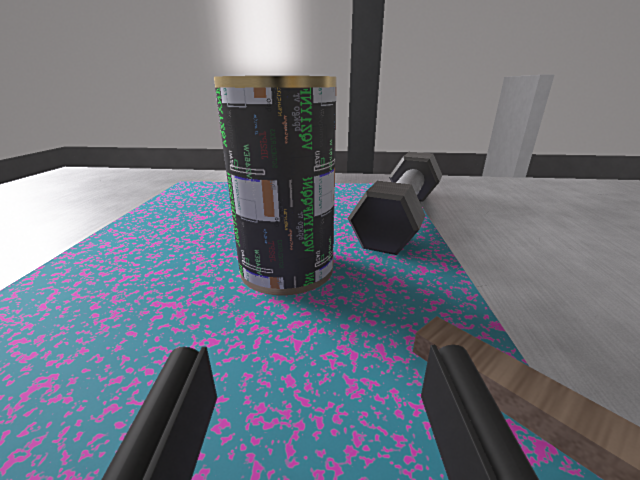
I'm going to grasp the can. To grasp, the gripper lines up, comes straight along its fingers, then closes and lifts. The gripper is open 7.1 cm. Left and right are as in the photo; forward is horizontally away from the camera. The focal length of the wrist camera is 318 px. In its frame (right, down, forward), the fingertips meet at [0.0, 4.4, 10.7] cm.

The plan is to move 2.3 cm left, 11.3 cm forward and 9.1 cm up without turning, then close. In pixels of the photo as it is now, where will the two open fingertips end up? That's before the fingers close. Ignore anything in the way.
[208, 75] and [343, 75]

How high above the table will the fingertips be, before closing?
12.3 cm

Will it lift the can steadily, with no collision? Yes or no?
Yes

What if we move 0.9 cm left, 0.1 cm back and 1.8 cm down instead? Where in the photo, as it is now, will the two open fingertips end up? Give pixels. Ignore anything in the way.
[194, 411] and [394, 409]

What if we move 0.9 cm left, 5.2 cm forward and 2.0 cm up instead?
[220, 248] and [376, 247]
